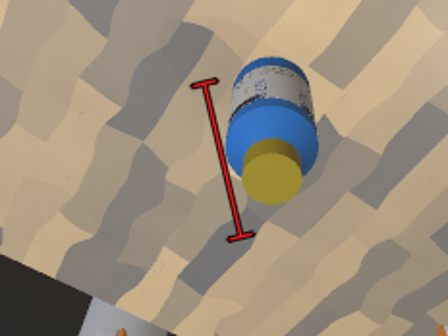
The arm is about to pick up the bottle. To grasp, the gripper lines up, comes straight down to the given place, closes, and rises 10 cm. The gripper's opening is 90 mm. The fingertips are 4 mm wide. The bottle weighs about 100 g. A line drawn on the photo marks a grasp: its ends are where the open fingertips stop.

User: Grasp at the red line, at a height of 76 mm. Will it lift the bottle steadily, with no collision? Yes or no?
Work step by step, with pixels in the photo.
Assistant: Open fingertips: (204, 83) and (240, 236)
Way in: clear.
Between the pads: nothing. They close 5 mm to the side of it.
Answer: No
